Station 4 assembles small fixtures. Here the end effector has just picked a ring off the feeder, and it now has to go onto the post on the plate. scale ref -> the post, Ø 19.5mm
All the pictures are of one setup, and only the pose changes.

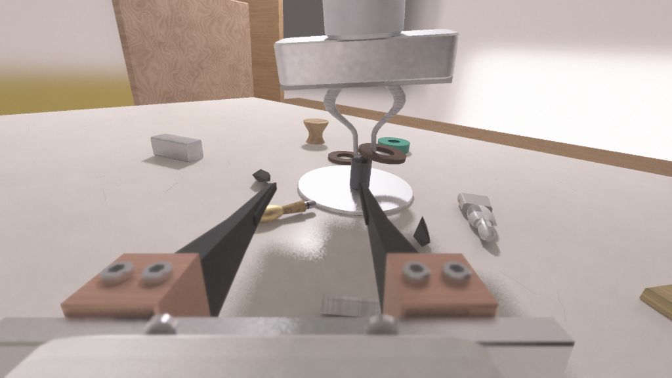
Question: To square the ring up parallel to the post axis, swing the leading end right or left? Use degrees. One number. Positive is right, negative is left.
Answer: 6.3
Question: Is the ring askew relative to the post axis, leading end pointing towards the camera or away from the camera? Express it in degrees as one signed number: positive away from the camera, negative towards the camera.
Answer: 0.4
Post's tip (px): [362, 157]
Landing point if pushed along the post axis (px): [381, 159]
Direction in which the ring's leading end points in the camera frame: [-0.16, 0.89, 0.42]

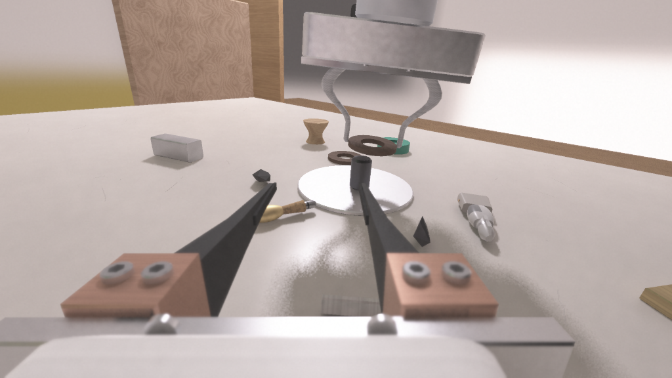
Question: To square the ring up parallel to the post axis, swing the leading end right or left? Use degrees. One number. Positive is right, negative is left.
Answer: 3.2
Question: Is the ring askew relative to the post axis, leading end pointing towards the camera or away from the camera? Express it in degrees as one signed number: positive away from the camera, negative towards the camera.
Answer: 3.3
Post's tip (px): [362, 157]
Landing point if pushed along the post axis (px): [370, 158]
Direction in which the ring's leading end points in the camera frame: [-0.11, 0.88, 0.46]

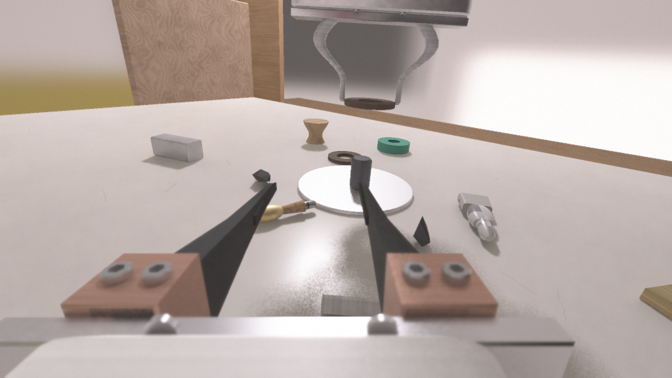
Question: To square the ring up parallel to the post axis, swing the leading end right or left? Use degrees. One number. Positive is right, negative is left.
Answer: 0.0
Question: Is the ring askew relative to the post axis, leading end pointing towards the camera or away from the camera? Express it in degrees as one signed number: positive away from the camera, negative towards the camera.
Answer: 0.0
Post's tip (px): [362, 157]
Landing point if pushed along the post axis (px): [364, 156]
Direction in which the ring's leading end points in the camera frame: [-0.06, 0.91, 0.40]

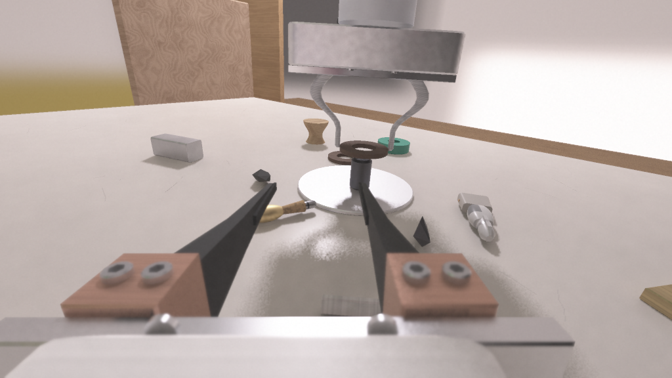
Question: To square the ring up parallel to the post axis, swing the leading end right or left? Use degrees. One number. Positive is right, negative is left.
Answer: 0.1
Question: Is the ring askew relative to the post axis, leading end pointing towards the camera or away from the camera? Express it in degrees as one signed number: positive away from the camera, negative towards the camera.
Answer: 0.3
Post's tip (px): [362, 157]
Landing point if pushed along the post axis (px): [362, 158]
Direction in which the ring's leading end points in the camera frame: [-0.06, 0.91, 0.41]

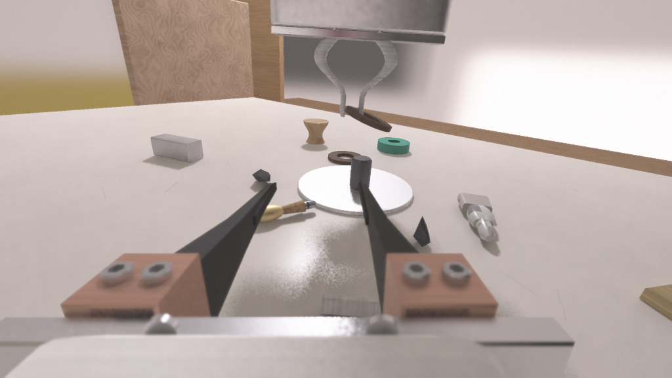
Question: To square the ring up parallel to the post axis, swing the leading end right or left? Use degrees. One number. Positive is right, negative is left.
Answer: 19.9
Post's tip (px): [362, 157]
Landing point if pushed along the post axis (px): [363, 157]
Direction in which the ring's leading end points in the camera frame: [-0.39, 0.84, 0.37]

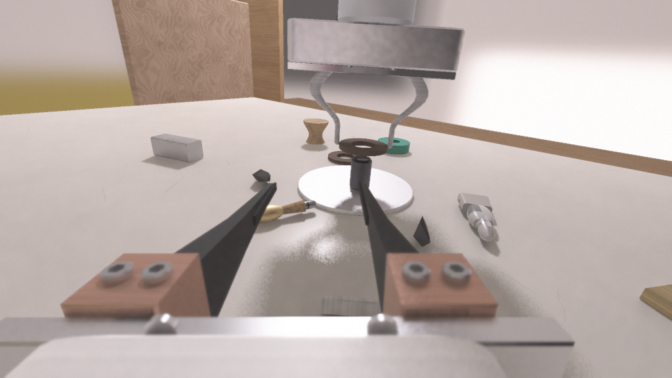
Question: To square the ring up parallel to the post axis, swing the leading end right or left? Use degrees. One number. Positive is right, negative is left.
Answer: 0.0
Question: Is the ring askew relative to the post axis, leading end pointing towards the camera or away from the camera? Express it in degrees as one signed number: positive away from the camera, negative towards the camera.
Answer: 0.0
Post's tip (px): [362, 157]
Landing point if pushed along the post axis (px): [362, 157]
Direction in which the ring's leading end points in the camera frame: [-0.06, 0.91, 0.40]

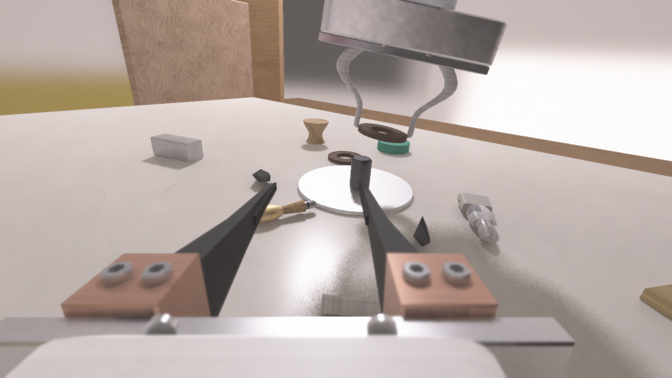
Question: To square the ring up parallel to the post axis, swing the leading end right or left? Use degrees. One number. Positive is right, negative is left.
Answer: 7.4
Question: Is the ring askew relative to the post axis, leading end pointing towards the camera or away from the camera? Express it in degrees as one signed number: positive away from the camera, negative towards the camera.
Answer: 0.0
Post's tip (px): [362, 157]
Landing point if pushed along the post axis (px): [379, 159]
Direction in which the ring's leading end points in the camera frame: [-0.18, 0.89, 0.41]

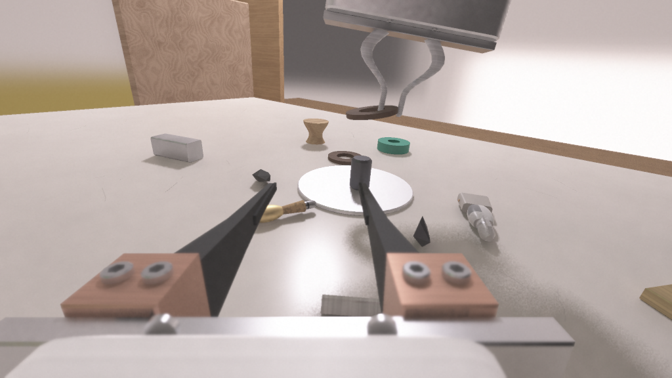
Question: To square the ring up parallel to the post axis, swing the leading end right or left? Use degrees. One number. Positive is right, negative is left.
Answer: -9.9
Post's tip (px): [362, 157]
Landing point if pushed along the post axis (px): [367, 159]
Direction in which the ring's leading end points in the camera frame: [0.11, 0.91, 0.39]
